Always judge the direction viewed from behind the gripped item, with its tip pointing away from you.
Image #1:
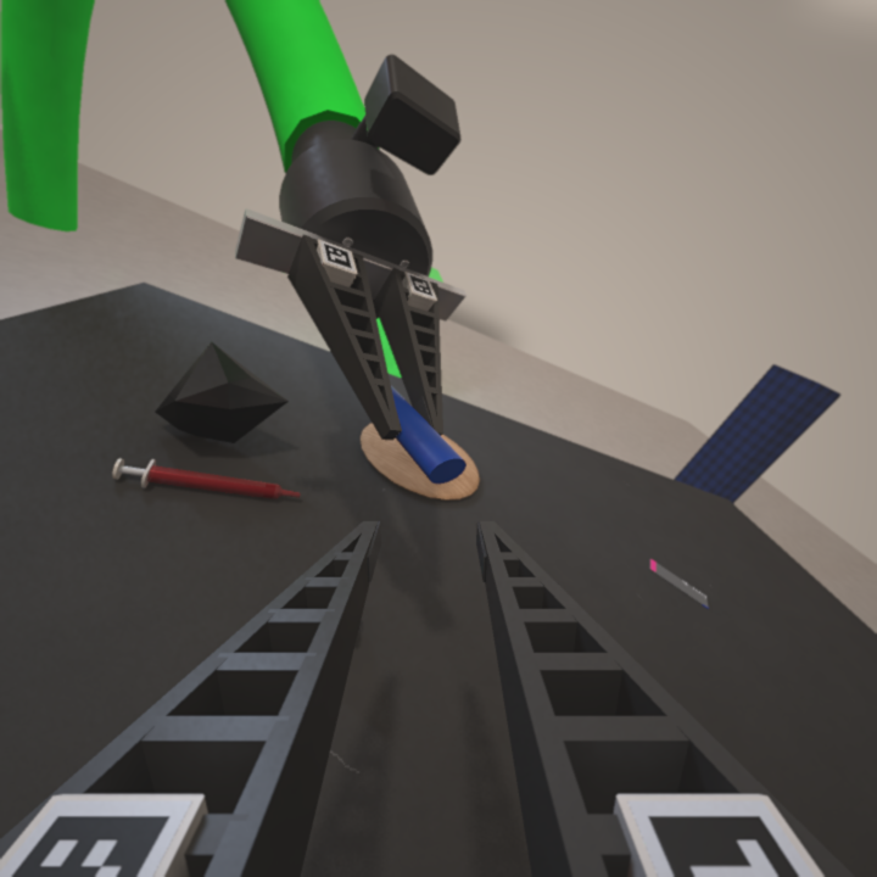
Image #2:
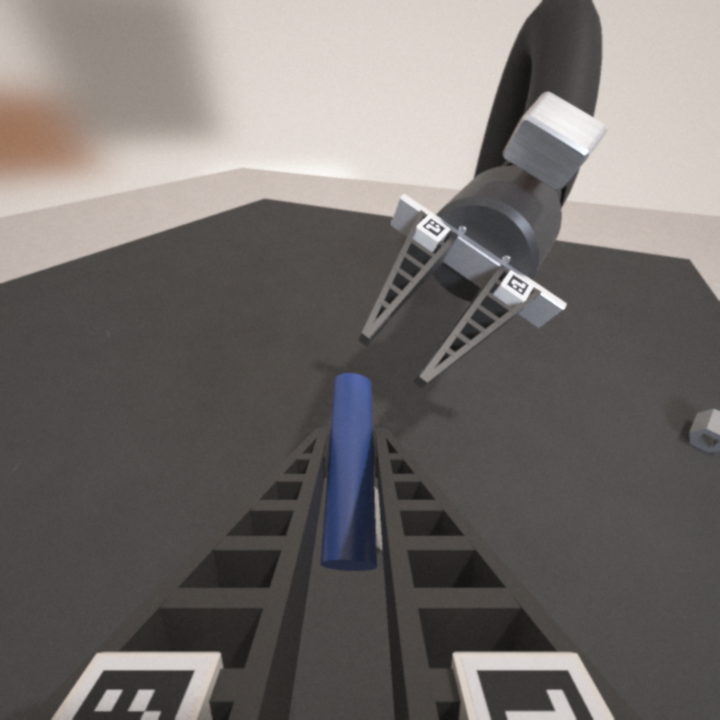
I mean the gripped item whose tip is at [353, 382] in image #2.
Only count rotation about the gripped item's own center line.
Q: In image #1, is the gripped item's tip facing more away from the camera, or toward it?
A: Toward
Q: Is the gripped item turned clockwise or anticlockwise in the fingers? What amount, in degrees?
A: Clockwise, 17°
